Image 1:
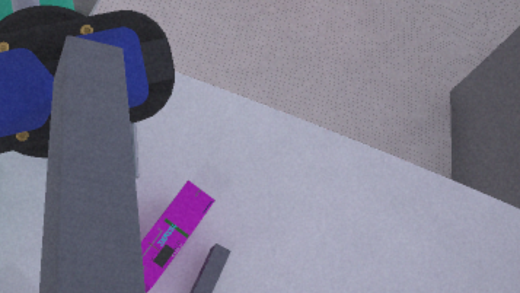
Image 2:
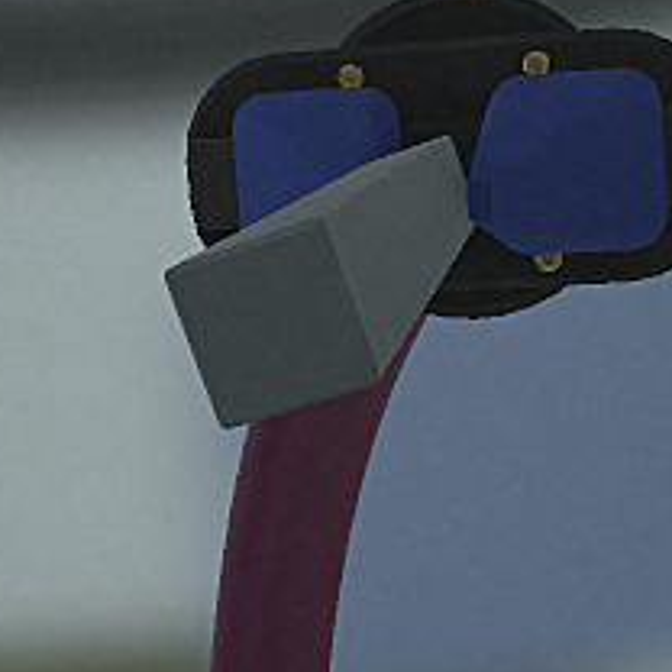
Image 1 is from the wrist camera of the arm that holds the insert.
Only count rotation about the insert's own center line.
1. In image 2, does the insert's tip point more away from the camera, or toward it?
toward
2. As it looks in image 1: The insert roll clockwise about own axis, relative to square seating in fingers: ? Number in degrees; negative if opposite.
+15.9
